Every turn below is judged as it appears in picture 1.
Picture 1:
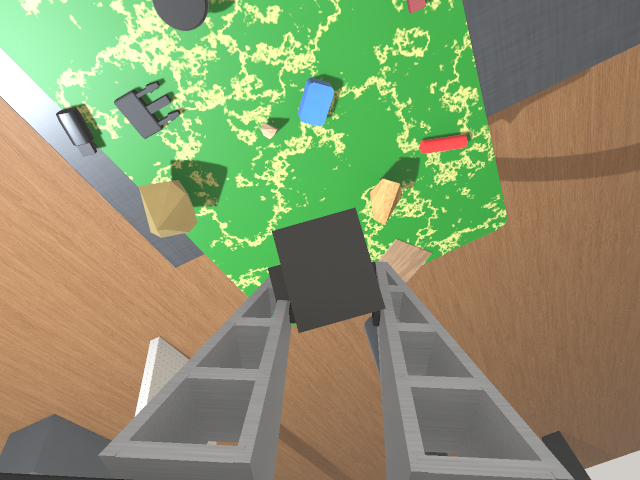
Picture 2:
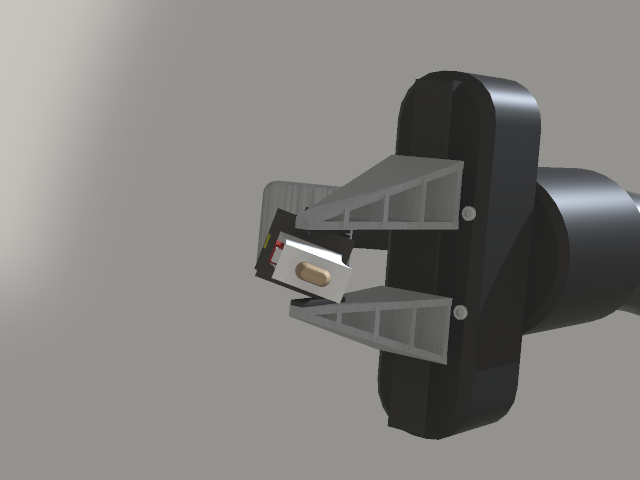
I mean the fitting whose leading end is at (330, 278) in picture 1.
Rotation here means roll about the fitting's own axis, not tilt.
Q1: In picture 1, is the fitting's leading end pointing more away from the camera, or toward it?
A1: away
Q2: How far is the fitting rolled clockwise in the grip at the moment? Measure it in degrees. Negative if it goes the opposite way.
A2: -17
